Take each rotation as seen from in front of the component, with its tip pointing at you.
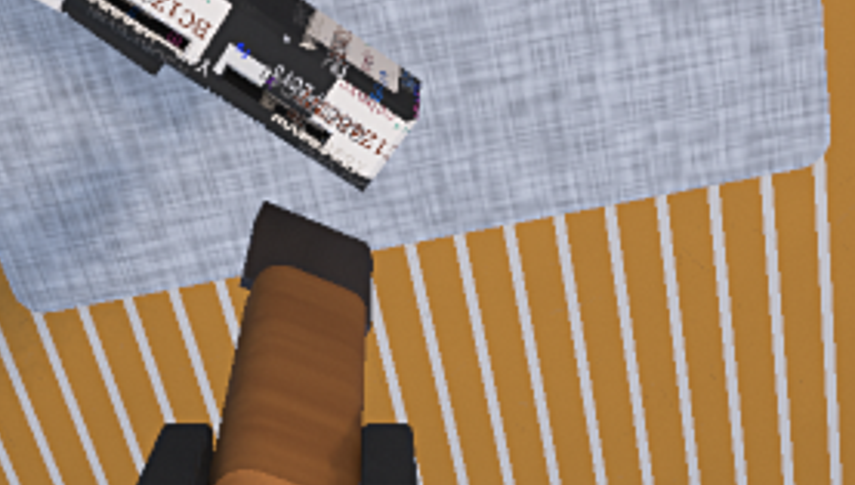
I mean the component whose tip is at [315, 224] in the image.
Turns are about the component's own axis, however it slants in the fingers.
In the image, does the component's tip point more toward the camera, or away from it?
away
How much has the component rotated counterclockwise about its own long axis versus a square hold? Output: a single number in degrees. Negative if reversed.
23.8
